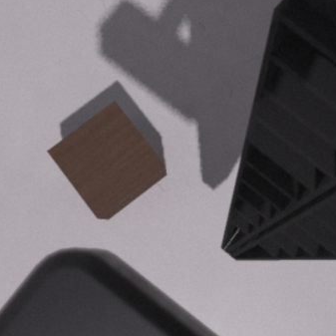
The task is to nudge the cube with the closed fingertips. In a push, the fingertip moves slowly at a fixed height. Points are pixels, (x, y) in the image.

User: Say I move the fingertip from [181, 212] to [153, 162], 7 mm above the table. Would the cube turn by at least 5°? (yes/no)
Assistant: yes

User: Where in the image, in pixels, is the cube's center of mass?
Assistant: [111, 164]

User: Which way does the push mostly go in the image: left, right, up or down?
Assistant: up
